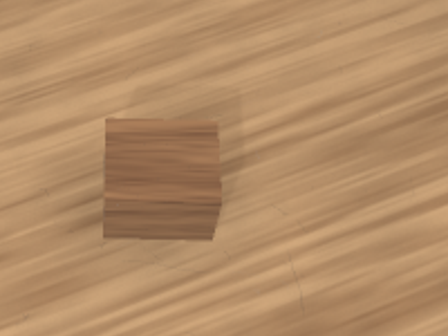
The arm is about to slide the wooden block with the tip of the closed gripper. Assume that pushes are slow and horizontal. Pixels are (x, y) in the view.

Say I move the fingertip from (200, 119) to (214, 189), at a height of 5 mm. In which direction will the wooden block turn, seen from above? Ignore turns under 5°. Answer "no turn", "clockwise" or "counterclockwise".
clockwise
